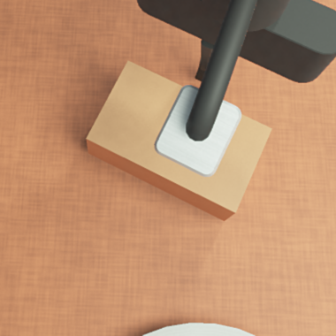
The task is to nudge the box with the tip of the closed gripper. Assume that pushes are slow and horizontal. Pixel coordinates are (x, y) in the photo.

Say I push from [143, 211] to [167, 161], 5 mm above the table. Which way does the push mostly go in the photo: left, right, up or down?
up

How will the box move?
It slides along with almost no turn.
